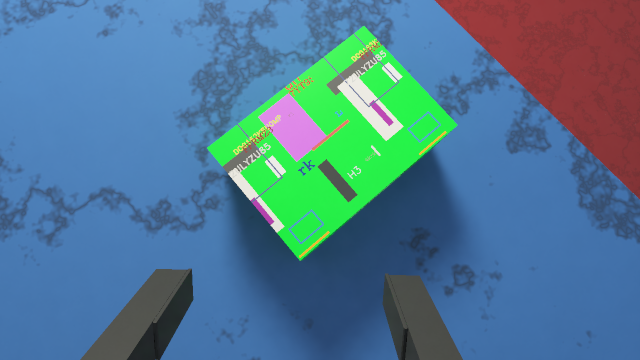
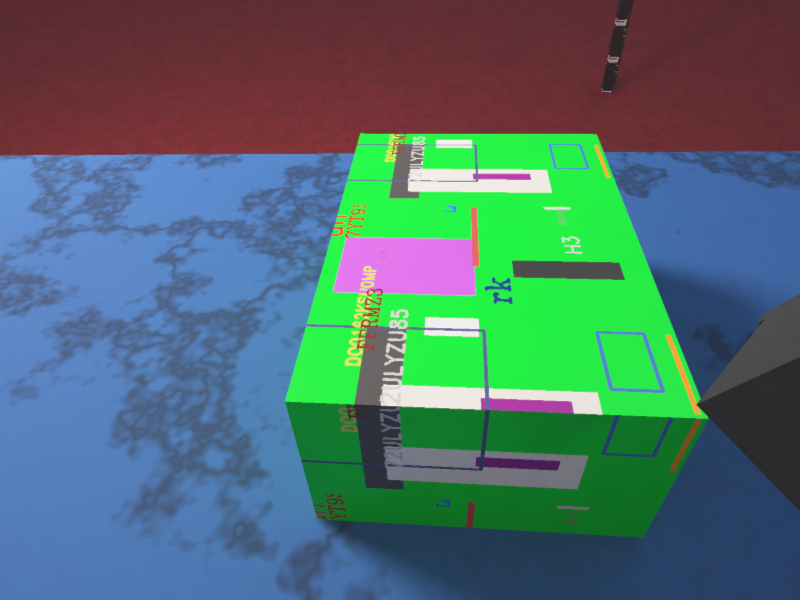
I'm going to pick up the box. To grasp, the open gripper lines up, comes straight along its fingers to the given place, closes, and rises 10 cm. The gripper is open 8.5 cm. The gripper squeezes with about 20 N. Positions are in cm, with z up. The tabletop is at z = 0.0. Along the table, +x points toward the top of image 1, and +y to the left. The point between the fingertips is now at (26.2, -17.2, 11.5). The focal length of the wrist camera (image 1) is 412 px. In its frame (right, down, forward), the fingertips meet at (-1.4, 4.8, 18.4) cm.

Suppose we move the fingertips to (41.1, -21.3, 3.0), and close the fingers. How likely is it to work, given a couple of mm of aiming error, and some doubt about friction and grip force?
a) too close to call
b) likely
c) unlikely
c
